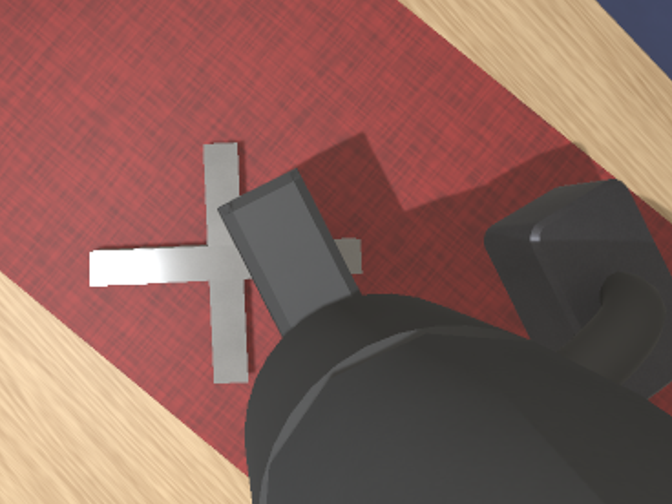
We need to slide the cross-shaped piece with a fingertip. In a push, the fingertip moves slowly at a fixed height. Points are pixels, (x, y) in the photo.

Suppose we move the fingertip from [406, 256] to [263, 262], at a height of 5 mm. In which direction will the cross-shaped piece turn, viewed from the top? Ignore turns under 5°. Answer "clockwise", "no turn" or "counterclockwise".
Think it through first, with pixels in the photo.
In the photo, it goes mostly left.
The center of mass is at [225, 261].
The push's line passes through the center of mass.
Pushing left, through the center of mass, slides it with almost no turn.
Answer: no turn
